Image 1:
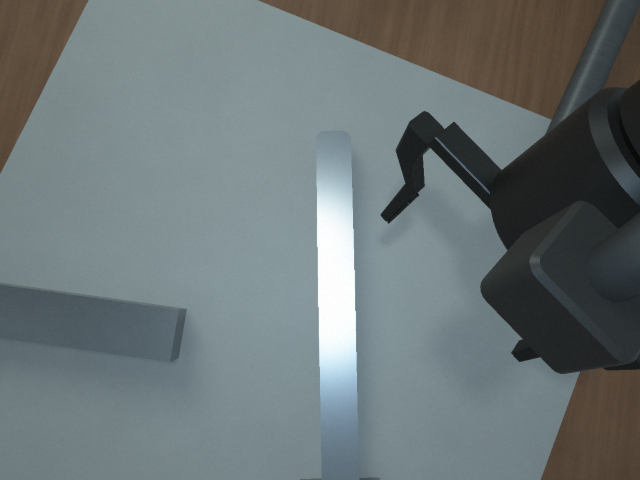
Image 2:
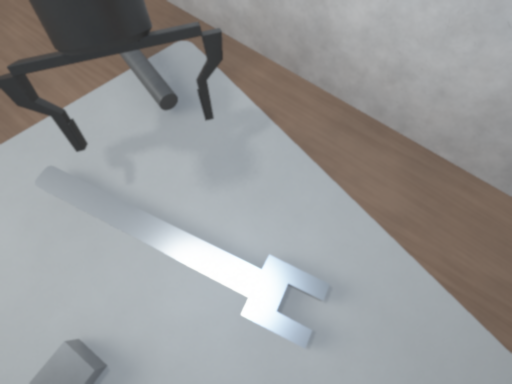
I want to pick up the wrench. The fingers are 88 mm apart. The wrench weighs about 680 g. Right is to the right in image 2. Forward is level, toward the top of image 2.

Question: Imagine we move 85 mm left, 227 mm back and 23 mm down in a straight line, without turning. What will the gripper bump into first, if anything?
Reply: Nothing
